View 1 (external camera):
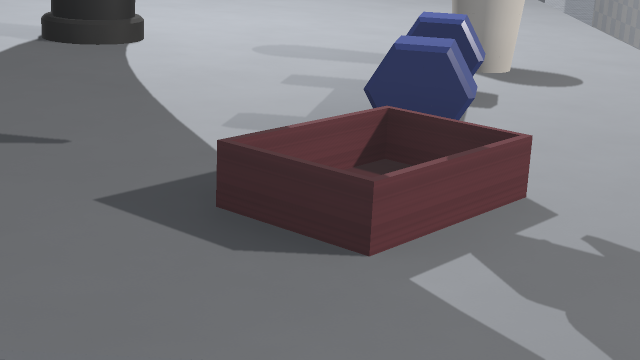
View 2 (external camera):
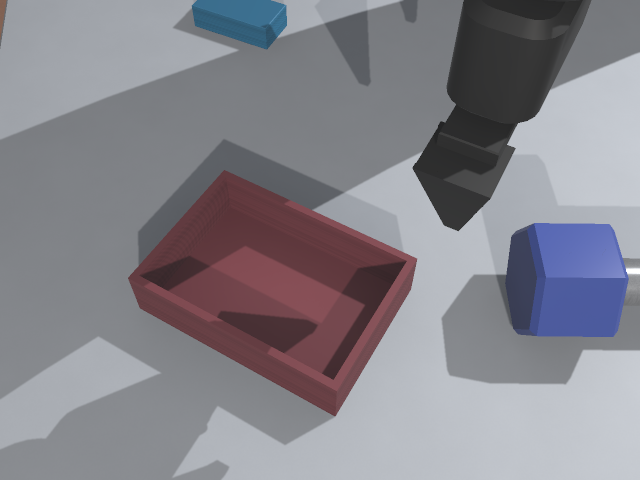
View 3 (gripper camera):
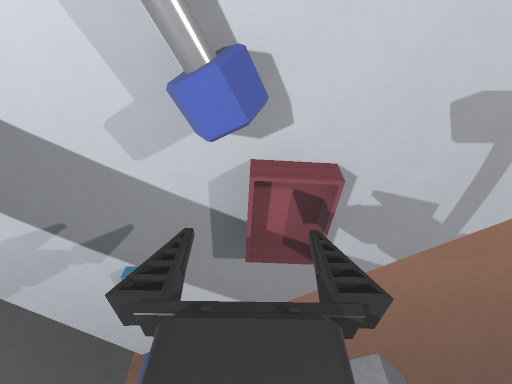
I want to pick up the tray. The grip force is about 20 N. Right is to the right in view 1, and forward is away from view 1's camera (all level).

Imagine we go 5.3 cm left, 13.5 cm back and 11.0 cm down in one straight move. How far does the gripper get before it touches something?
About 14.0 cm
